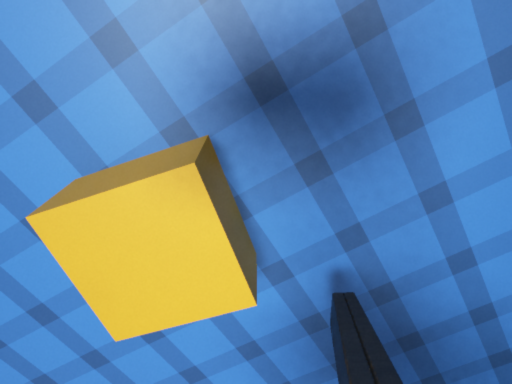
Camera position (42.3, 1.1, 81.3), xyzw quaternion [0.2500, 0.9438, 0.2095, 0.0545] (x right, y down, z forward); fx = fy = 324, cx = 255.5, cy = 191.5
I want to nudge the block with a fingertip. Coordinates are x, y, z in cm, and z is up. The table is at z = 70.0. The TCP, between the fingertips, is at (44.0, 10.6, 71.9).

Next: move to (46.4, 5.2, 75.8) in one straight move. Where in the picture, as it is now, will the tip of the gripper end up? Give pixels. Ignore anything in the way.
(189, 315)

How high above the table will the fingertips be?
5.8 cm

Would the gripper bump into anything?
No.
